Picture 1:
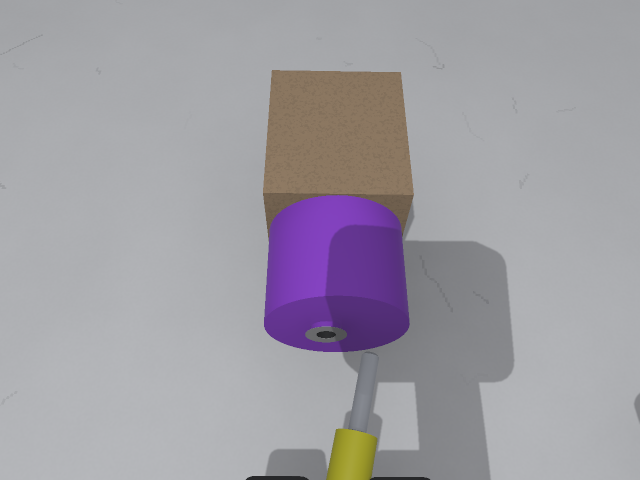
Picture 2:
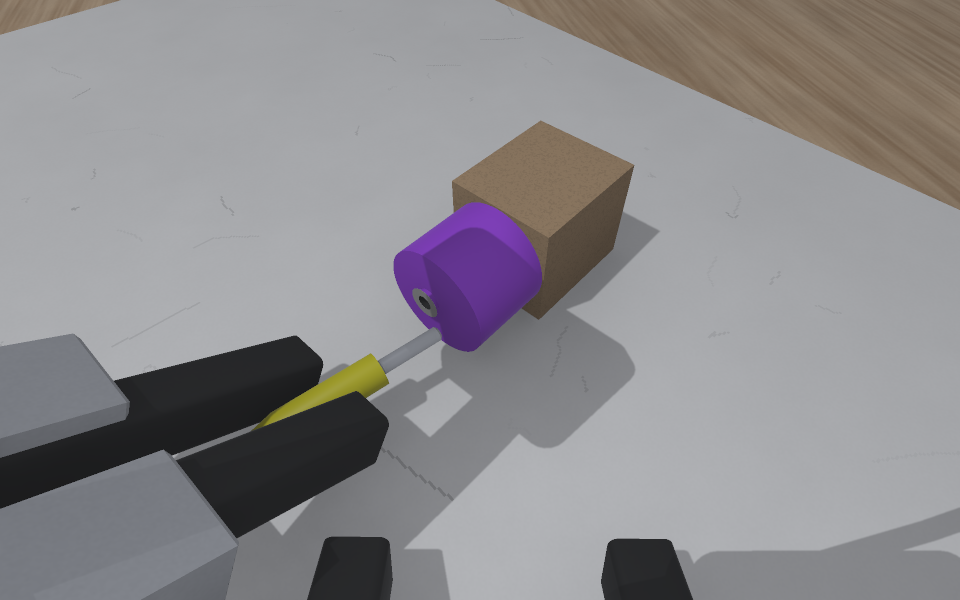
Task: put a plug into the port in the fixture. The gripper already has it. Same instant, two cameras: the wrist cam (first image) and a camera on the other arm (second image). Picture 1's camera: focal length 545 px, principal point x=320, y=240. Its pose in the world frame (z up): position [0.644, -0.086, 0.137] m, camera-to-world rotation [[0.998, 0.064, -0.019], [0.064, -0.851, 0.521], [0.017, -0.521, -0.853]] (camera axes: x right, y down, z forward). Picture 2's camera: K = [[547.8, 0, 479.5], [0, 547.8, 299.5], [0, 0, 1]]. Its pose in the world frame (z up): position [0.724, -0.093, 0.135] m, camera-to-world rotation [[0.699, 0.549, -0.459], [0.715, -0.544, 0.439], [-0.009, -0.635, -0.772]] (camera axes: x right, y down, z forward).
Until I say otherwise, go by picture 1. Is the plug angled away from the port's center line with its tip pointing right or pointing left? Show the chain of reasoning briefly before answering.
Tip at x=370, y=353
20 mm back along its center line: x=354, y=444
If it were straight, that would be at x=375, y=445
The difference has a component of 20.1 px left
At about 4.77 px/mm, that's 20.1 / 4.77 = 4.2 mm
Its rear end leans asin(4.2 / 20) = 12° that way, so its tip points right
Answer: Right
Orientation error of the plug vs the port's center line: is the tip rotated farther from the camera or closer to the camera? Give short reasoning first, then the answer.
If it were straight, the plug would be seen about 70° from end-on
It's seen about 73° from end-on
Its rear end leans 73 - 70 = 3° farther from the camera, so its tip points closer to the camera
Answer: Closer
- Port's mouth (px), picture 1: x=326, y=334
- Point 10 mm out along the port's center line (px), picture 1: x=326, y=376
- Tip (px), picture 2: x=439, y=332
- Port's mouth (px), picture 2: x=424, y=302
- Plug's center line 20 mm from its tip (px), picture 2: x=372, y=372
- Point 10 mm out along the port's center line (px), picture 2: x=397, y=324
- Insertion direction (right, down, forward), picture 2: [0.67, -0.58, 0.47]
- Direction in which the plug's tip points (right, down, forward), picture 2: [0.81, -0.49, 0.32]
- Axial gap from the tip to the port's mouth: 4.6 mm
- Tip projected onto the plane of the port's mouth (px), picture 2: x=451, y=322
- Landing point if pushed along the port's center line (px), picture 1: x=370, y=334
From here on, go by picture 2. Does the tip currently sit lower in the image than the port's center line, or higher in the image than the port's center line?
Lower
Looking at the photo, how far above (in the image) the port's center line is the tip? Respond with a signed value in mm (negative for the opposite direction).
-8.6
